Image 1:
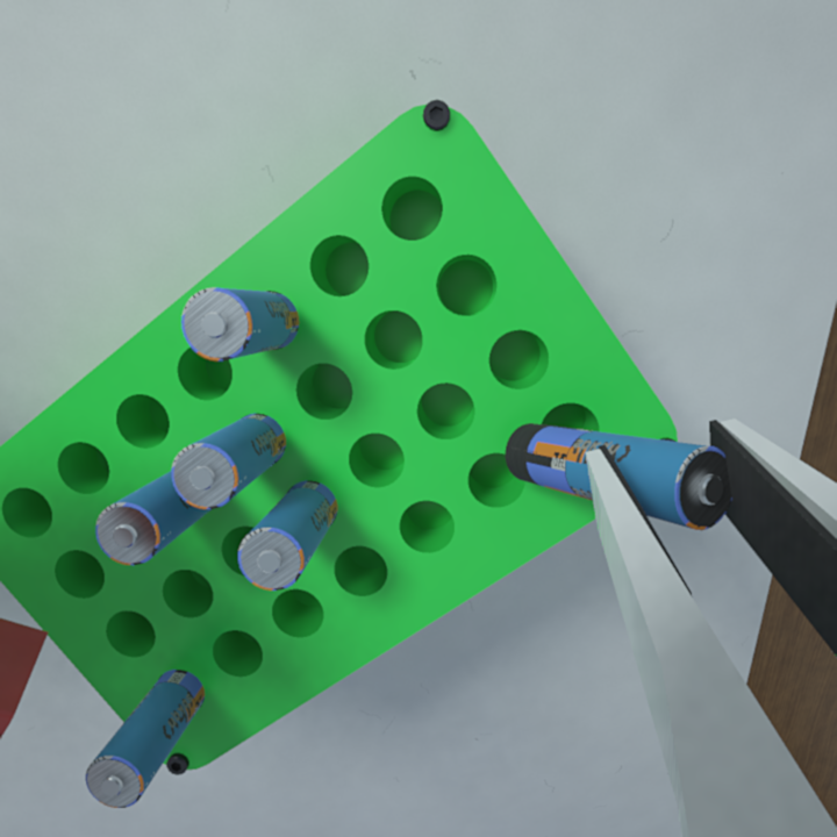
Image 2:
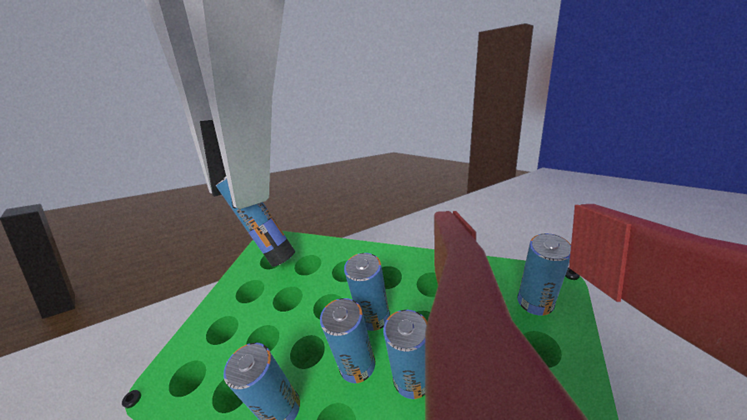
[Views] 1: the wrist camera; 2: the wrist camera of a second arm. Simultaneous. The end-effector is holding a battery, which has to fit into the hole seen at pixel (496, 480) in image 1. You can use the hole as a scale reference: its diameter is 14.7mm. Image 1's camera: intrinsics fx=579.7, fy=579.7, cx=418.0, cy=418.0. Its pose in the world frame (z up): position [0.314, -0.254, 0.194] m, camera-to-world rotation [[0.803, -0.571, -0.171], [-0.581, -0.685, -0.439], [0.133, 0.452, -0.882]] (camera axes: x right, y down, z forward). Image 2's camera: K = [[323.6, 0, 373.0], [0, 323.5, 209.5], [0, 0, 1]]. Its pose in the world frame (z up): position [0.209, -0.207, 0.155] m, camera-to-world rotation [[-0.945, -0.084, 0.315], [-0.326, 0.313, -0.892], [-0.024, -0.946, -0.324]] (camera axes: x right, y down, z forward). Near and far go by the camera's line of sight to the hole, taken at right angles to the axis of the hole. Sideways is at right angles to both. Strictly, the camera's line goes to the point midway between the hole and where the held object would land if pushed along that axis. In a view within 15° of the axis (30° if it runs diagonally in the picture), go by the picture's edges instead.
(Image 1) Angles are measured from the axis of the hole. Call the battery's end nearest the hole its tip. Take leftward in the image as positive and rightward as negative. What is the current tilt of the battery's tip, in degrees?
30°
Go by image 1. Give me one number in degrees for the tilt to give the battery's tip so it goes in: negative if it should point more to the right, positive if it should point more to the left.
-30°
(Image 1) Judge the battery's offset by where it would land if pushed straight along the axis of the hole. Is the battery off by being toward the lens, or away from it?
Toward the lens, 6 mm.
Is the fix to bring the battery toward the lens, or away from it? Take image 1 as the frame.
Away from the lens, 6 mm.
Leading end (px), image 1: [528, 452]
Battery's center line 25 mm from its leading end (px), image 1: [601, 466]
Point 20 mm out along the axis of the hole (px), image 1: [501, 506]
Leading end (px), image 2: [284, 259]
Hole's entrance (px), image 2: [307, 264]
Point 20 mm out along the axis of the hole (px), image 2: [297, 237]
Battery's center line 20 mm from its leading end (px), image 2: [262, 227]
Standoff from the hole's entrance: 6 mm
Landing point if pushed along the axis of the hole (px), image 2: [287, 266]
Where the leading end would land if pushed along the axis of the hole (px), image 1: [526, 446]
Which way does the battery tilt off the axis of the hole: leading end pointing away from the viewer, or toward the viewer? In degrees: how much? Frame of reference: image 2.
28° toward
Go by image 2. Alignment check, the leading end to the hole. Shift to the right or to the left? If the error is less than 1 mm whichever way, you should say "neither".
Right
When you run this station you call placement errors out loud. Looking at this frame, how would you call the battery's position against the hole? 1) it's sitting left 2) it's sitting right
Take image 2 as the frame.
1
